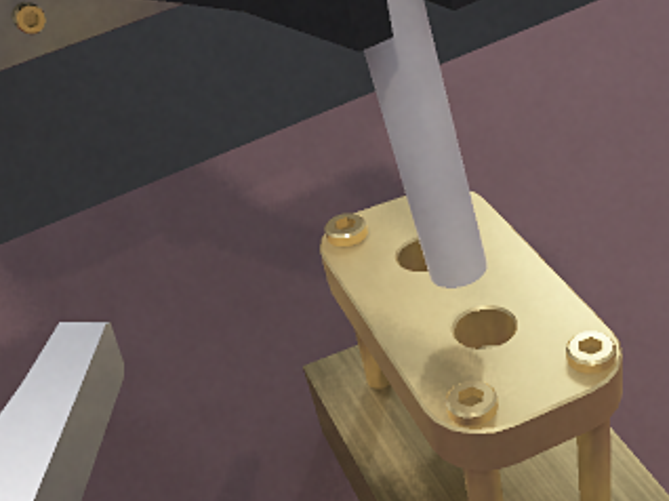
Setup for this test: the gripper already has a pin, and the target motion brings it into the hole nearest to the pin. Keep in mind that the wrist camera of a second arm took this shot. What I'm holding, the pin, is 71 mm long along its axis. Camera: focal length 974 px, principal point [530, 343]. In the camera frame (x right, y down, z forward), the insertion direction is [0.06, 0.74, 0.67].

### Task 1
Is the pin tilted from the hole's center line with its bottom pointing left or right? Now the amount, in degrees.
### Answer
5.7 degrees right
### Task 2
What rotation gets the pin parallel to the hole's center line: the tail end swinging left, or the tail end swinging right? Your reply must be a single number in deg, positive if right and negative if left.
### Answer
5.7
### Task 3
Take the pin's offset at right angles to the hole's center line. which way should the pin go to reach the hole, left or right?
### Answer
right
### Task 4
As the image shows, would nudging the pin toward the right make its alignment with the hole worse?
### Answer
No
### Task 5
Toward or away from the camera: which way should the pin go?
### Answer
Toward the camera
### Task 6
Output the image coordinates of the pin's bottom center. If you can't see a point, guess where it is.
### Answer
[458, 269]
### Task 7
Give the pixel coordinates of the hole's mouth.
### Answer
[484, 326]
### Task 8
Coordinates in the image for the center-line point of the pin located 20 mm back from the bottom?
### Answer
[424, 143]
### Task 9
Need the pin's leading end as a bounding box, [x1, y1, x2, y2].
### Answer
[429, 252, 487, 288]
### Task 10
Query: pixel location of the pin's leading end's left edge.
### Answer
[429, 275]
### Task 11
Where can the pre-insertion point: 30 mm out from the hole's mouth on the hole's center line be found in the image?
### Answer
[461, 140]
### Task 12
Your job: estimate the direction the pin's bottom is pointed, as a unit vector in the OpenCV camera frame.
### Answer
[0.16, 0.75, 0.64]
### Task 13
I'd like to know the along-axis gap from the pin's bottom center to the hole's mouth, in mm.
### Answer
7.9
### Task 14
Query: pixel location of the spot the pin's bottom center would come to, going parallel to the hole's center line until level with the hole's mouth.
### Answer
[464, 313]
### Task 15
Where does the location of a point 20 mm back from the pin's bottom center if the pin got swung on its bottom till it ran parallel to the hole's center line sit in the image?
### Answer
[440, 143]
